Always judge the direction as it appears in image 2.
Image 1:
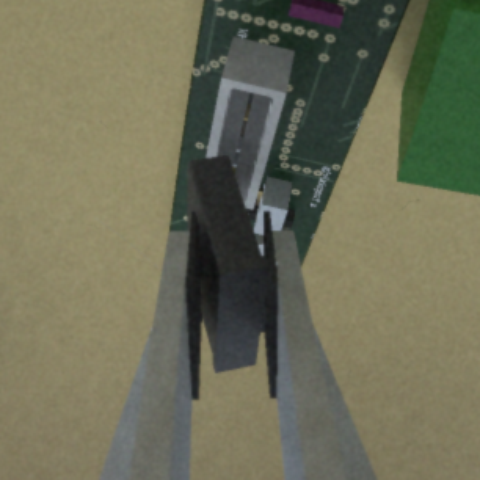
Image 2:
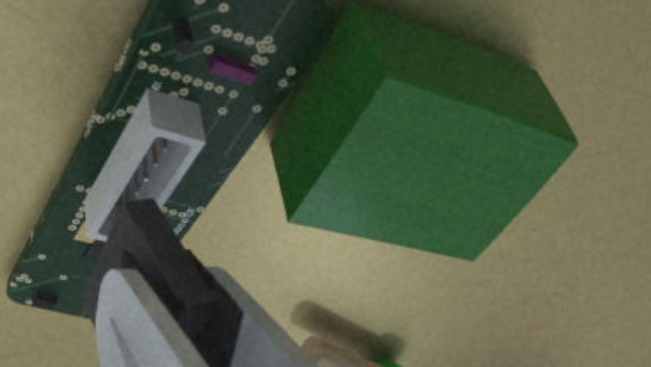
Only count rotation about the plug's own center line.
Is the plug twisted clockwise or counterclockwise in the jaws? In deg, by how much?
clockwise, 3.1°

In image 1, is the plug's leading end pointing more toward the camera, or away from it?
away
